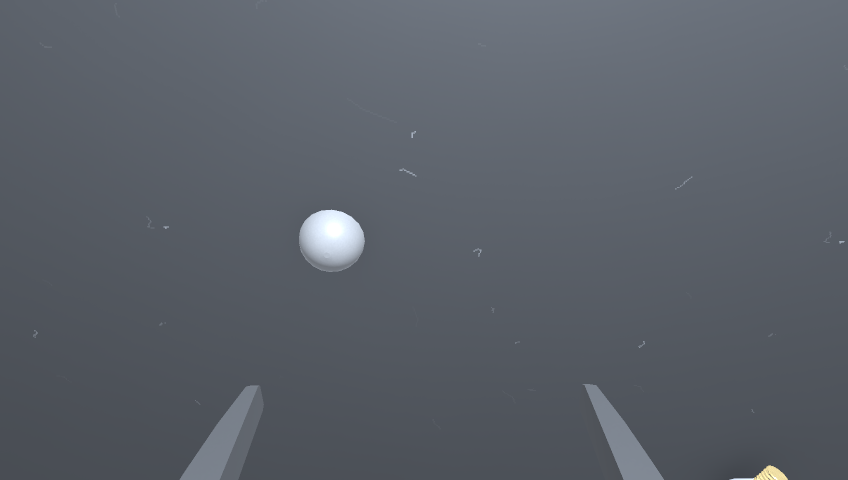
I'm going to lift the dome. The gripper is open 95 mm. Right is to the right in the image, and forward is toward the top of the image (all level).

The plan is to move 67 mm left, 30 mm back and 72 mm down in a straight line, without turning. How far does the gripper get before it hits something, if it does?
All the way
